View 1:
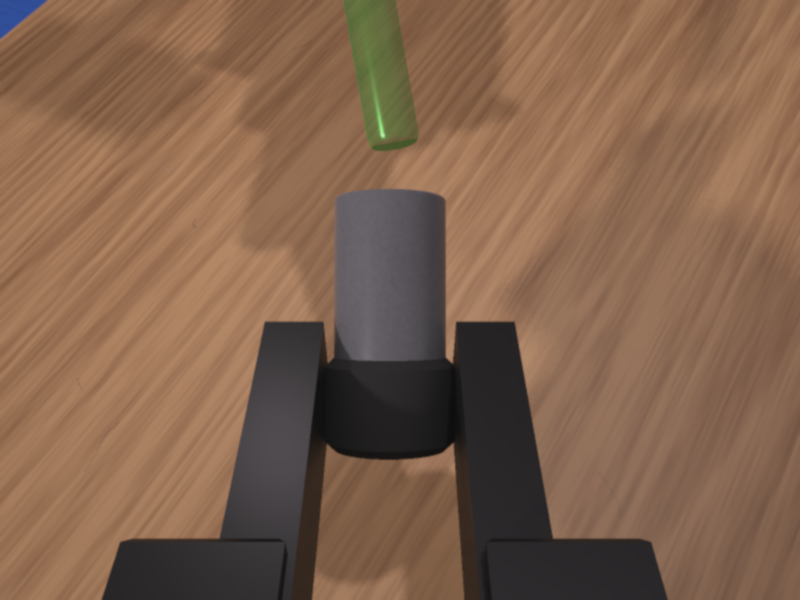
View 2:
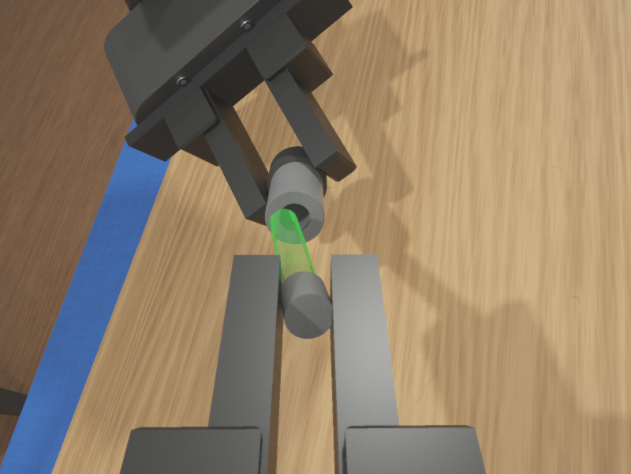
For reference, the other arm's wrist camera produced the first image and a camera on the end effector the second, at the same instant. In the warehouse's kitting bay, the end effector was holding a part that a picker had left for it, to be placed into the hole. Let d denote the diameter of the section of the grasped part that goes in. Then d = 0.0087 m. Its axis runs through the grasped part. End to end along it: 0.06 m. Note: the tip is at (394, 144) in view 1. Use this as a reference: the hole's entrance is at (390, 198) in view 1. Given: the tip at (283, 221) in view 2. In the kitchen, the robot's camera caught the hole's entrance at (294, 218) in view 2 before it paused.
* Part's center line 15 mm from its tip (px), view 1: (379, 57)
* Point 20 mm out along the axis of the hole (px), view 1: (390, 85)
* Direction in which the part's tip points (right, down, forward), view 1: [0.17, 0.98, -0.03]
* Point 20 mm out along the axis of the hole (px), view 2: (292, 246)
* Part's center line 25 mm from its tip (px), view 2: (291, 252)
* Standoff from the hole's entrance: 9 mm
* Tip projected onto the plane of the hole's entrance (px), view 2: (284, 210)
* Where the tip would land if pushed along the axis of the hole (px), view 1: (394, 194)

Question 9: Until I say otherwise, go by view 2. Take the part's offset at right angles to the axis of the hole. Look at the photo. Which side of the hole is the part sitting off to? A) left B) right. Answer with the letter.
A

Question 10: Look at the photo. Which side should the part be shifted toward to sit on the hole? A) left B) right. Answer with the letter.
B

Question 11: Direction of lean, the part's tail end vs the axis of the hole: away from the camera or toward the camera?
Toward

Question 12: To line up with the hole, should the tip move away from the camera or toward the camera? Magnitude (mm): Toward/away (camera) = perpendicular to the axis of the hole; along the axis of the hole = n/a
2 mm away

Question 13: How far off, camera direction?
2 mm too close to the camera.

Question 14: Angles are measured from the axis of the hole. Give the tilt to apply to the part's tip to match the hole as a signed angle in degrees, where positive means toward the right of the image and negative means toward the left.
+7.3°
